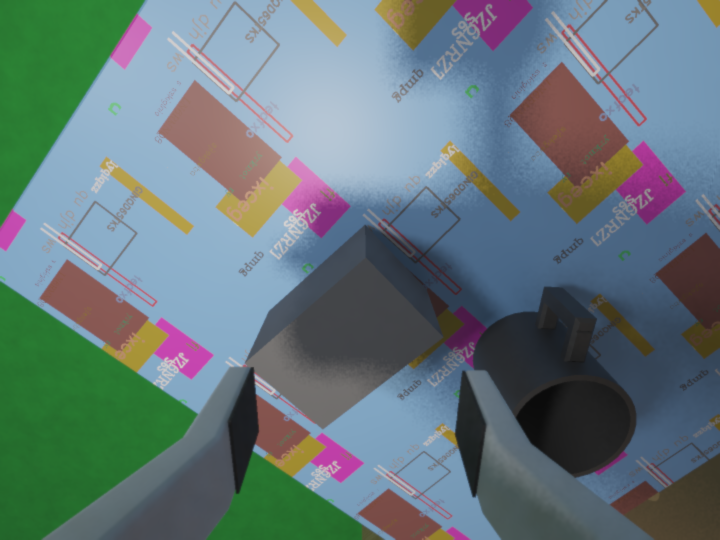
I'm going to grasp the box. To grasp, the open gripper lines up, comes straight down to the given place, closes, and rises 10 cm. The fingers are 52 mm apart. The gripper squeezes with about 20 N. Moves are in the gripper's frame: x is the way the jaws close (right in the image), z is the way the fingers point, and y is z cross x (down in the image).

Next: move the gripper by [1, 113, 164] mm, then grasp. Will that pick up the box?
No

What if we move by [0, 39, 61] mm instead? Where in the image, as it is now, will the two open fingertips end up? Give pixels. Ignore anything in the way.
[296, 385] and [419, 387]

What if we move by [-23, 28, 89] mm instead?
[254, 330] and [364, 332]

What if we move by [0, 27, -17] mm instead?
[248, 533] and [461, 537]
